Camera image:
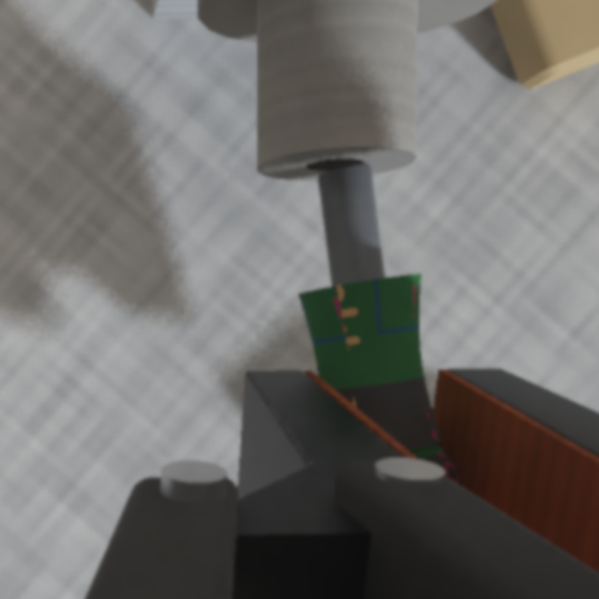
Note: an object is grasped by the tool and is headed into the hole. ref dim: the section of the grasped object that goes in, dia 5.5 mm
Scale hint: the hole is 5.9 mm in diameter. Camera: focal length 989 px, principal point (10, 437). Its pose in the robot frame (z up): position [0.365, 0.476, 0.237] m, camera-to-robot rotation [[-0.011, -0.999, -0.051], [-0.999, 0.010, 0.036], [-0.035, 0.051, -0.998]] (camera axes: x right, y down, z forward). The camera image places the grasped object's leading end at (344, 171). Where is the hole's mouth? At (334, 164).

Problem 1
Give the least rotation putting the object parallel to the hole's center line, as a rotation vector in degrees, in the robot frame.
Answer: [0, 0, -8]
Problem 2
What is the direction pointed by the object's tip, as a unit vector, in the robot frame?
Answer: [0.99, 0.13, 0.01]
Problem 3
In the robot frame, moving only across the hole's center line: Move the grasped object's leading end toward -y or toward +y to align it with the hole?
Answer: +y
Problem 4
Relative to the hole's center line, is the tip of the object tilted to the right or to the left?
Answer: Left
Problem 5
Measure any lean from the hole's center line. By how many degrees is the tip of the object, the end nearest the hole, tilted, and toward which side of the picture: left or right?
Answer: 7° to the left
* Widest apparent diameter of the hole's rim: 59 px
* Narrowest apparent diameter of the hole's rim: 12 px
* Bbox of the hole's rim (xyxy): [305, 158, 364, 170]
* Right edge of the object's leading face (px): (371, 165)
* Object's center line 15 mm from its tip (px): (361, 312)
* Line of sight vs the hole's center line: 78°
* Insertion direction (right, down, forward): [-0.01, -1.00, -0.05]
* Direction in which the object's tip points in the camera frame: [-0.15, -0.99, -0.05]
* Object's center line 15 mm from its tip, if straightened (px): (343, 313)
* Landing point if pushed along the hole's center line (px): (344, 166)
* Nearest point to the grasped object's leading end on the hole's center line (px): (334, 169)
